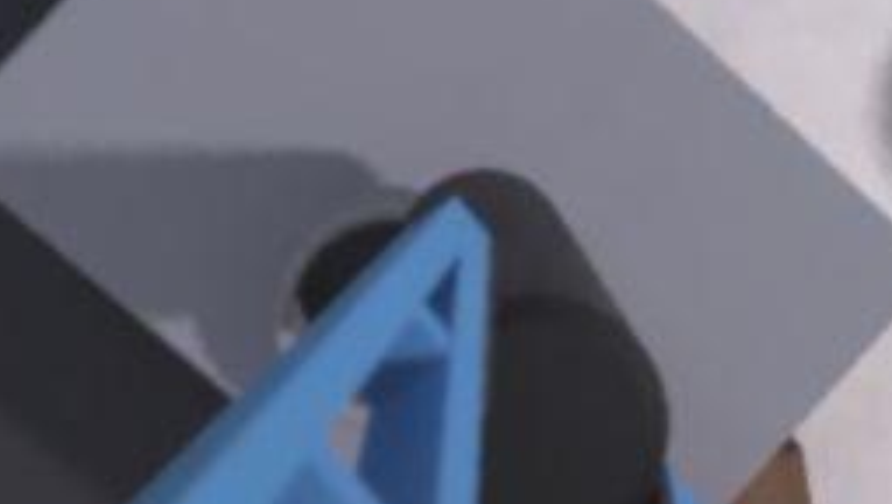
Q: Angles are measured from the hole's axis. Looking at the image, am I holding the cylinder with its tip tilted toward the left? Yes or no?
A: No

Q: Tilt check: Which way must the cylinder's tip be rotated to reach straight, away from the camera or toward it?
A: The tip must be rotated 5° toward the camera.

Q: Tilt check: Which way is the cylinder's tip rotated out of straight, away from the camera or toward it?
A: The tip is rotated 5° away from the camera.

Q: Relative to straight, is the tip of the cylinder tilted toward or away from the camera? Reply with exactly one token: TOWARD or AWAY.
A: AWAY

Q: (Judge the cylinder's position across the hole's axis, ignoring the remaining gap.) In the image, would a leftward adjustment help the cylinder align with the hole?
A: Yes

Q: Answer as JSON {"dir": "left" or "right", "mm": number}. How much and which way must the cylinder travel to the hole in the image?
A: {"dir": "left", "mm": 13}

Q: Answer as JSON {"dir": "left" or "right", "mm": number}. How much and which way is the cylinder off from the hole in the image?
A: {"dir": "right", "mm": 13}

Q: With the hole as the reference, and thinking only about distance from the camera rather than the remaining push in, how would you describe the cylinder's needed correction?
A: Further from the camera
